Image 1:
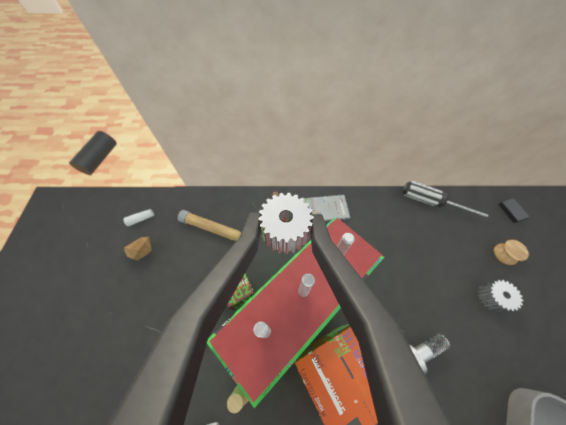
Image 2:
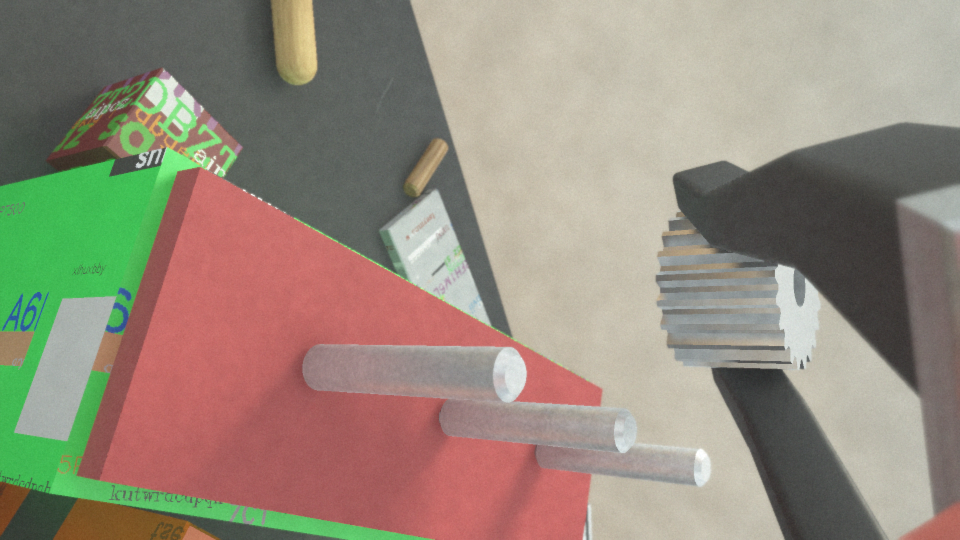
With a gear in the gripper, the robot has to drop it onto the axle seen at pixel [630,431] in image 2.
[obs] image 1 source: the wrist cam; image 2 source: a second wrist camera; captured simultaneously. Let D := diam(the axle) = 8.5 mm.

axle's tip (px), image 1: (308, 279)
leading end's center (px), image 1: (285, 231)
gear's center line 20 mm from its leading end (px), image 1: (285, 218)
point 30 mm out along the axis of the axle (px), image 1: (313, 267)
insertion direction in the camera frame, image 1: [0.00, 0.46, 0.89]
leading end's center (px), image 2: (687, 288)
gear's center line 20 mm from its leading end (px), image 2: (784, 285)
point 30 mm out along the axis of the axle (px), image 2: (793, 444)
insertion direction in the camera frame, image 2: [-0.81, 0.04, 0.59]
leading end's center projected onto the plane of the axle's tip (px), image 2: (672, 288)
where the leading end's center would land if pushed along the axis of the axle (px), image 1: (285, 233)

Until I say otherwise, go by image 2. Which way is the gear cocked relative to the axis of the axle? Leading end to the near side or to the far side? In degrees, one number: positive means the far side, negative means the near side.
0

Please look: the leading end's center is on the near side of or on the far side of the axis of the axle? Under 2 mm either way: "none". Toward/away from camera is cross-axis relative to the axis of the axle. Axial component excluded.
far side

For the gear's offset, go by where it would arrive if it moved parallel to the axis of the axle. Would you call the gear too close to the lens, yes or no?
No

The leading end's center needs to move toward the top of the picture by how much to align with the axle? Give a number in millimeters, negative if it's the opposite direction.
-28.8
